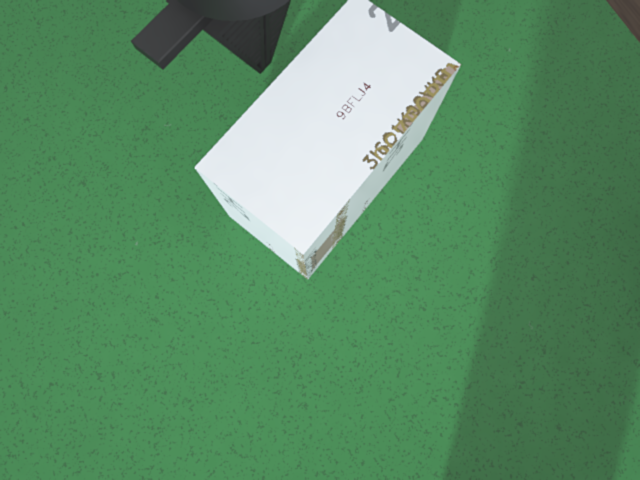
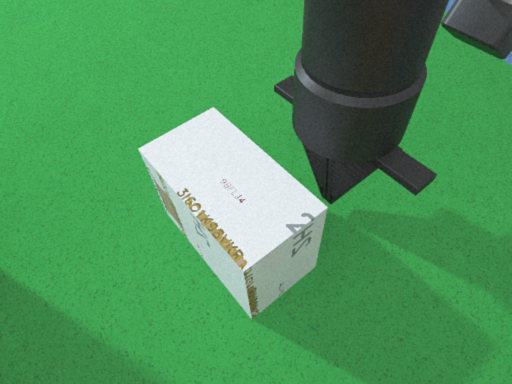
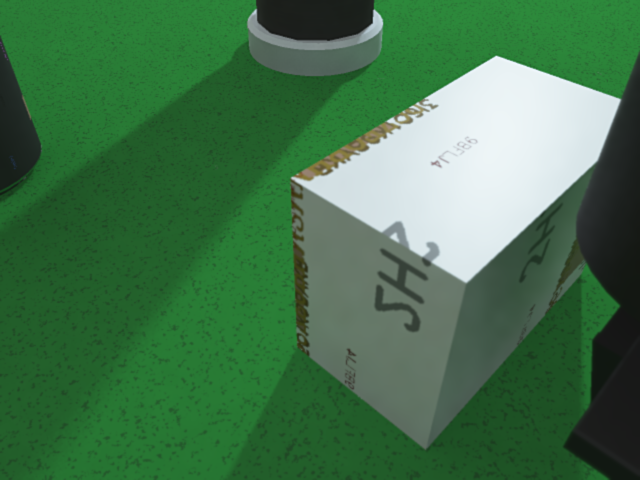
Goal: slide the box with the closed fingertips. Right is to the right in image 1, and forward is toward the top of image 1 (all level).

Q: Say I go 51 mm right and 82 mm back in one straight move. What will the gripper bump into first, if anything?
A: The box
